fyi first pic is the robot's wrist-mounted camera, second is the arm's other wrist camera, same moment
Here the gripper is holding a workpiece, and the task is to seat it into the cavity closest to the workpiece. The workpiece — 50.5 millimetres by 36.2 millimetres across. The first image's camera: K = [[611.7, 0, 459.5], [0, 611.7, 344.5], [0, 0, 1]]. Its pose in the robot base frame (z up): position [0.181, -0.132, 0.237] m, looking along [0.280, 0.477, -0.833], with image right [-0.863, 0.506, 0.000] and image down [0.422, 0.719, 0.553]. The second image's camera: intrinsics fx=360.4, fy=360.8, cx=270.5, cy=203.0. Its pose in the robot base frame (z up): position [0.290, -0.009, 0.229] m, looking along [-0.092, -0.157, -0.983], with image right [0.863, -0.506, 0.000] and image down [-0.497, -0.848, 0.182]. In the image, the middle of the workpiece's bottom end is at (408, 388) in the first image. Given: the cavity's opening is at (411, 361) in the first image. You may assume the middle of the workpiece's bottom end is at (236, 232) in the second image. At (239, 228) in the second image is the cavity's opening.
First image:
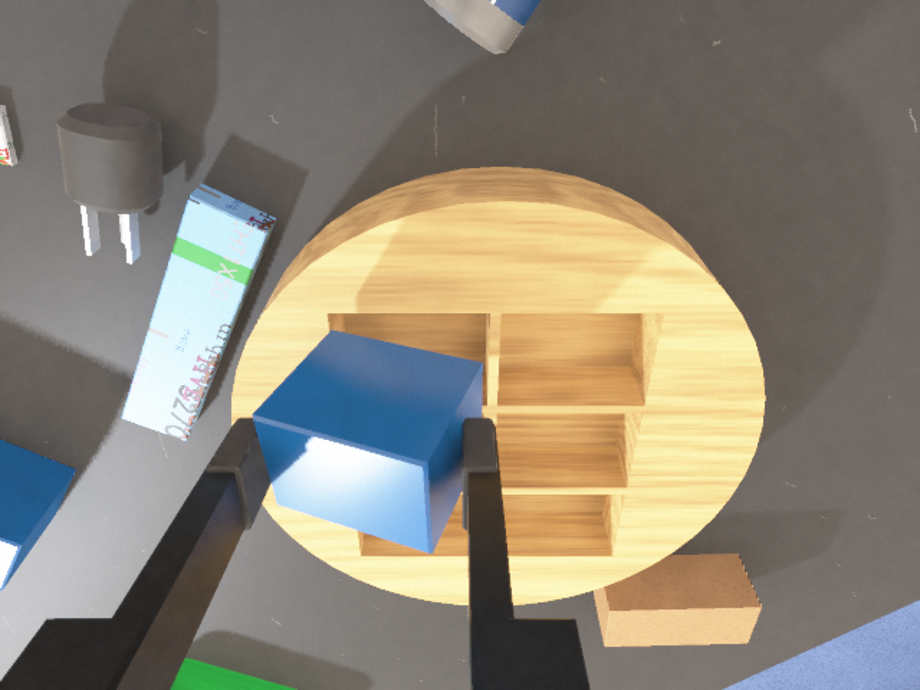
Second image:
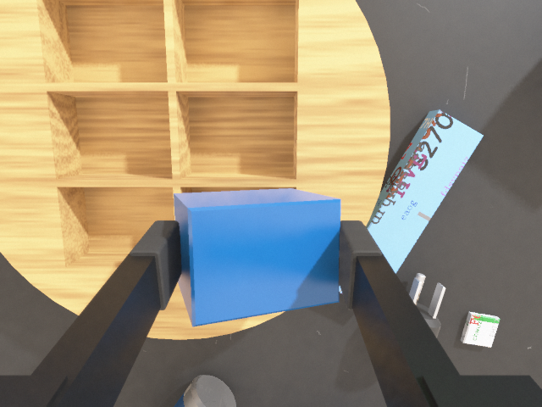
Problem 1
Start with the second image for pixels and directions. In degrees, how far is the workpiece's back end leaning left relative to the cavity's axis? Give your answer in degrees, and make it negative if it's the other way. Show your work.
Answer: Leading end at (236, 232)
30 mm back along its center line: (258, 249)
If it were straight, that would be at (227, 255)
The difference has a component of 26.7 px right
At about 2.87 px/mm, that's 26.7 / 2.87 = 9.3 mm
Its back end leans asin(9.3 / 30) = 18° that way, so its leading end points left
Answer: -18
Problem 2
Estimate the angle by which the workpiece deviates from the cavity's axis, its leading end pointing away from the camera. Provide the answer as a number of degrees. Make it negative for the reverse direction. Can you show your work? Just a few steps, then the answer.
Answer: Leading end at (236, 232)
30 mm back along its center line: (258, 249)
If it were straight, that would be at (227, 255)
The difference has a component of 13.4 px towards the camera
At about 2.76 px/mm, that's 13.4 / 2.76 = 4.9 mm
Its back end leans asin(4.9 / 30) = 9° that way, so its leading end points away from the camera
Answer: 9
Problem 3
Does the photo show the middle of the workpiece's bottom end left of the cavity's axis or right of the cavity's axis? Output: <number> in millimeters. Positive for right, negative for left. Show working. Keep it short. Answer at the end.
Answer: Leading end at (236, 232), cavity at (239, 228)
Gap along the axis ≈ 13.3 mm
Pushed straight in, it lands at (238, 225)
Its miss has a component of 1.2 px left
Scale that way ≈ 2.16 px/mm
Offset = 1.2 / 2.16 = 0.6 mm
Answer: -0.6
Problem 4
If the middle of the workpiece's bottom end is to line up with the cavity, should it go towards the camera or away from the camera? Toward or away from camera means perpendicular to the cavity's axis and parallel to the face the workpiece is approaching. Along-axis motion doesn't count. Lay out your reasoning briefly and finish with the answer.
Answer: The second image: leading end at (236, 232), cavity at (239, 228)
The first image: leading end at (408, 388), cavity at (411, 361)
Let g be the gap along the axis, d the offset away from the second image's camera, and s the offset to the right in the second image
s ≈ -0.5 mm
In the second image it looks 2.3 mm out along the axis: 0.26 g + 0.96 d + 0.01 s = 2.3
In the first image it looks 8.8 mm out along the axis: 0.58 g - 0.8 d - 0.17 s = 8.8
Solving: g = 13.4 mm, d = -1.2 mm
Answer: Away
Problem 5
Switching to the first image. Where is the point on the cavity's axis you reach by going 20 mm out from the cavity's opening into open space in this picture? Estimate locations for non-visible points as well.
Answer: (406, 398)
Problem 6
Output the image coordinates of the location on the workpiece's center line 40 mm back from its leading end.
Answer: (349, 478)
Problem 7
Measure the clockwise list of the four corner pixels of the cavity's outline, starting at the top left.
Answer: (326, 313), (490, 313), (487, 405), (339, 405)
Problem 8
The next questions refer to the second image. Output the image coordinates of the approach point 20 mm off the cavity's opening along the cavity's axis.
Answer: (234, 240)
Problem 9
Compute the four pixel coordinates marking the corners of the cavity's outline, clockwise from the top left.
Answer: (180, 186), (296, 186), (295, 267), (184, 267)
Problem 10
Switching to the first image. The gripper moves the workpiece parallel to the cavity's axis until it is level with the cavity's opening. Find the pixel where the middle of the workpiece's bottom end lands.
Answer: (411, 365)
